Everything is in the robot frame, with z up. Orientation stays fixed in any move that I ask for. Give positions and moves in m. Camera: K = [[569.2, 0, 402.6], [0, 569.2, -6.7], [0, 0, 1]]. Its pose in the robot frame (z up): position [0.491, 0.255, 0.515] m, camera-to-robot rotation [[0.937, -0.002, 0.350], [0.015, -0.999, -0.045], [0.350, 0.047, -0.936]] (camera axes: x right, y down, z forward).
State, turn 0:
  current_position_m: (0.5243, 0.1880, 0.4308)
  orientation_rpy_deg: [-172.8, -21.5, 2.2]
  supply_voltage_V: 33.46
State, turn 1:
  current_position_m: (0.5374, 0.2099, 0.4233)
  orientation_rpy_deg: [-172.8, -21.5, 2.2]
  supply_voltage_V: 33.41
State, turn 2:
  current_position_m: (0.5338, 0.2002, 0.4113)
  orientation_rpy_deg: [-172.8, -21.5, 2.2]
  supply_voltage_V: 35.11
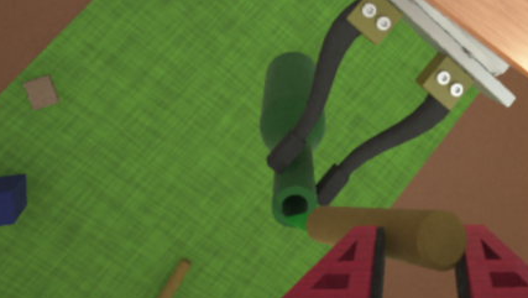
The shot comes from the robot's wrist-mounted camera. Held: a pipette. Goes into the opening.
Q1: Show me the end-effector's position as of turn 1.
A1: (0.5374, 0.2099, 0.4233)
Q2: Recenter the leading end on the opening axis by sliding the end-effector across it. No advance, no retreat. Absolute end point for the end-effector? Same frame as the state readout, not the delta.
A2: (0.5364, 0.2034, 0.4121)
